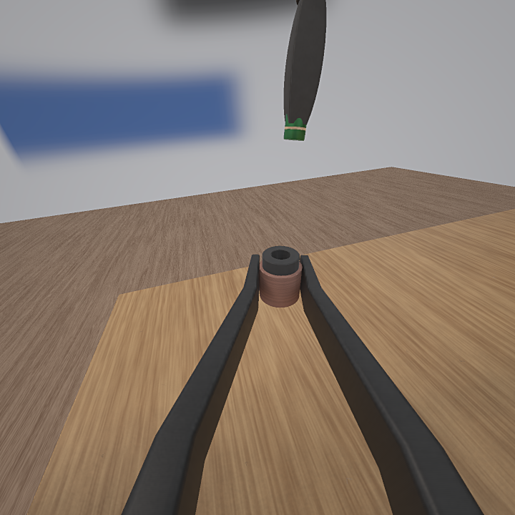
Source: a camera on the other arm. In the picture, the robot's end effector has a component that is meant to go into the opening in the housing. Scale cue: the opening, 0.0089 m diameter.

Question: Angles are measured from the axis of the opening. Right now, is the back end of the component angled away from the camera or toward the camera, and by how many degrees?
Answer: Away from the camera, 5 degrees
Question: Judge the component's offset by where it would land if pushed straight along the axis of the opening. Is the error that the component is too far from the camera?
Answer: Yes
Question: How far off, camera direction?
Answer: 7.9 mm too far from the camera.
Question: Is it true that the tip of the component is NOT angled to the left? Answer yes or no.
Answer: no
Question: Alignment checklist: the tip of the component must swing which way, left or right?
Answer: right
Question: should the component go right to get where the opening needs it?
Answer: no
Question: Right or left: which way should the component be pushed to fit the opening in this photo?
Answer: It should be pushed to the left.
